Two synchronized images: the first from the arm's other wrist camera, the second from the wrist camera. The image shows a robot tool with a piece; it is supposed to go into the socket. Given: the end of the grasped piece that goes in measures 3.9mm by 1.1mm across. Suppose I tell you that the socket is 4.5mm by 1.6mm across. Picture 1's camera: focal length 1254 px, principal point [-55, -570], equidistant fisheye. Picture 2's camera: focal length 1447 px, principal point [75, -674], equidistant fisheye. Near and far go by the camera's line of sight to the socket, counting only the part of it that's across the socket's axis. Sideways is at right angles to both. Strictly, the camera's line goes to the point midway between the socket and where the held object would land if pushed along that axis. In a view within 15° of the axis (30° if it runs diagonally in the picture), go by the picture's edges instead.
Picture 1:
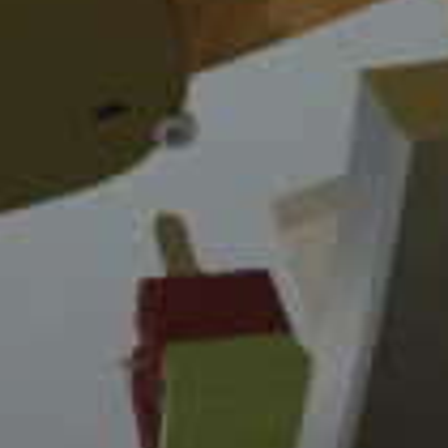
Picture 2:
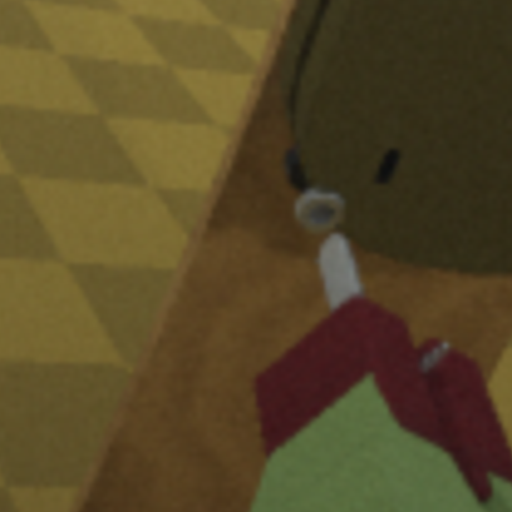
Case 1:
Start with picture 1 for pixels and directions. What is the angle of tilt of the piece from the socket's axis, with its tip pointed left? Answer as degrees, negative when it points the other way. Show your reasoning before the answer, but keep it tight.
Tip at [165, 214]
10 mm back along its center line: [179, 263]
If it were straight, that would be at [173, 266]
The difference has a component of 6.3 px right
At about 8.96 px/mm, that's 6.3 / 8.96 = 0.7 mm
Its back end leans asin(0.7 / 10) = 4° that way, so its tip points left
So: 4
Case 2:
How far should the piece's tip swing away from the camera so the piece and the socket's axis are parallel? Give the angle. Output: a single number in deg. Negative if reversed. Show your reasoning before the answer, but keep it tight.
Tip at [165, 214]
10 mm back along its center line: [179, 263]
If it were straight, that would be at [173, 266]
The difference has a component of 2.5 px toward the camera
At about 6.21 px/mm, that's 2.5 / 6.21 = 0.4 mm
Its back end leans asin(0.4 / 10) = 2° that way, so its tip points away from the camera
So: -2
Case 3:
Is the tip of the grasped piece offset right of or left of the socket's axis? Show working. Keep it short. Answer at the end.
Tip at [165, 214], socket at [110, 111]
Gap along the axis ≈ 14.1 mm
Pushed straight in, it lands at [155, 149]
Its miss has a component of 40.7 px right
Scale that way ≈ 7.88 px/mm
Offset = 40.7 / 7.88 = 5.2 mm
So: Right
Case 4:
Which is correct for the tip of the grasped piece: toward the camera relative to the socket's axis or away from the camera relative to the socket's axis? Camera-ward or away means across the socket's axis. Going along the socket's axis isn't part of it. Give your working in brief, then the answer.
Picture 1: tip at [165, 214], socket at [110, 111]
Picture 2: tip at [330, 239], socket at [387, 167]
Let g be the gap along the axis, d the offset away from picture 1's camera, and s the offset to the right in picture 1
s ≈ 5.2 mm
In picture 1 it looks 13.8 mm out along the axis: 0.56 g + 0.83 d - 0.02 s = 13.8
In picture 2 it looks 4.8 mm out along the axis: 0.51 g - 0.7 d + 0.5 s = 4.8
Solving: g = 14.2 mm, d = 7.2 mm
So: Away
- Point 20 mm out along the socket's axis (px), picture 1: [119, 205]
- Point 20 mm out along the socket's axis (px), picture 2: [426, 255]
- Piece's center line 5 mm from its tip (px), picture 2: [337, 267]
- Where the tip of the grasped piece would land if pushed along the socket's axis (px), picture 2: [309, 177]
